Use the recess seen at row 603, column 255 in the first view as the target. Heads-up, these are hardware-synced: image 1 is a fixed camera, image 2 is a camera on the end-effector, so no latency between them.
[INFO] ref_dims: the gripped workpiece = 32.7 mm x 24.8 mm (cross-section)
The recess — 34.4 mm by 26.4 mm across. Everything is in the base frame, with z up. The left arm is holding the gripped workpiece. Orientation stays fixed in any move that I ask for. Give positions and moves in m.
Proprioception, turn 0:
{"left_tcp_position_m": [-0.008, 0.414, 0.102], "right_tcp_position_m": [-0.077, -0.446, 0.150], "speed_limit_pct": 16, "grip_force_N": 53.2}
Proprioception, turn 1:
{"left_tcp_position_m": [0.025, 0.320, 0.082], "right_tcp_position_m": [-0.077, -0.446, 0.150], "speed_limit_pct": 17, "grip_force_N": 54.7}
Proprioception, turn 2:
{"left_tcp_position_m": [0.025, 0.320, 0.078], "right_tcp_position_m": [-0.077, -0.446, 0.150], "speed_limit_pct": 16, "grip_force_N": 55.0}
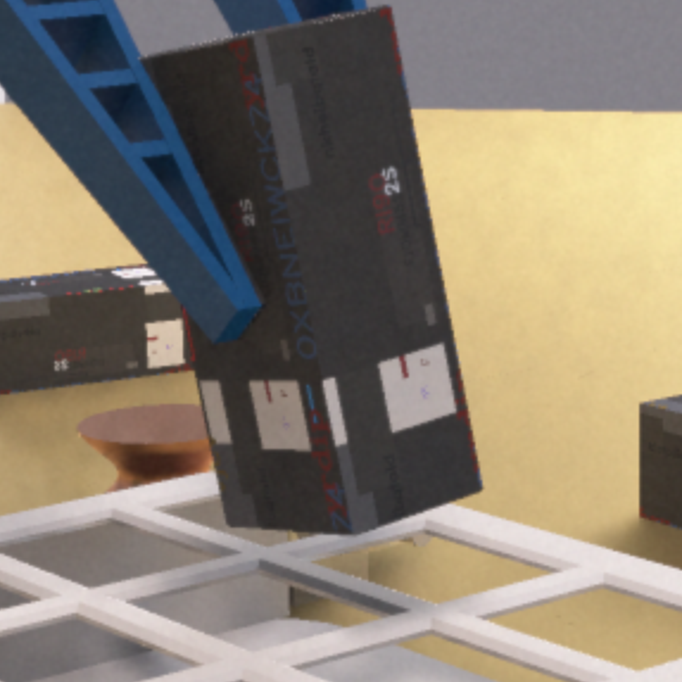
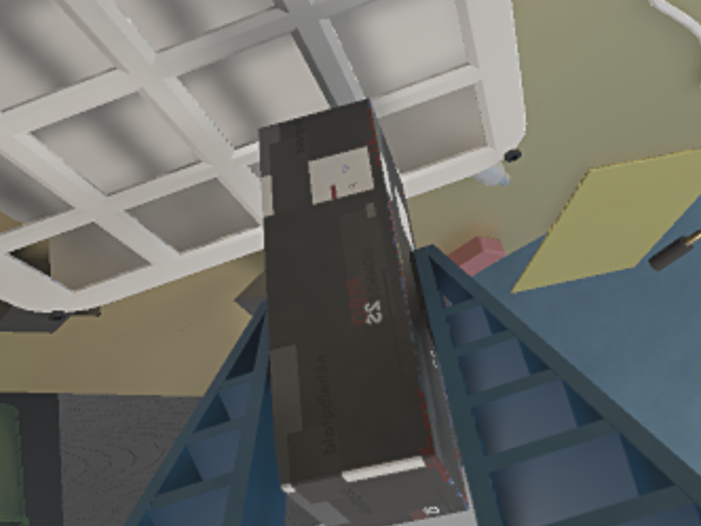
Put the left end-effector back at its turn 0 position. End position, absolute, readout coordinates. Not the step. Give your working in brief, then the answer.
Now at [0.025, 0.320, 0.078]
Move by [-0.033, 0.094, 0.024]
x: 0.025 - 0.033 = -0.008
y: 0.320 + 0.094 = 0.414
z: 0.078 + 0.024 = 0.102
=> [-0.008, 0.414, 0.102]

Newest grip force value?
55.0 N

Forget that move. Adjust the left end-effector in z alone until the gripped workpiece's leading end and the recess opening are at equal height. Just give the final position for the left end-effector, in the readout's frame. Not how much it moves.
[0.025, 0.320, 0.063]
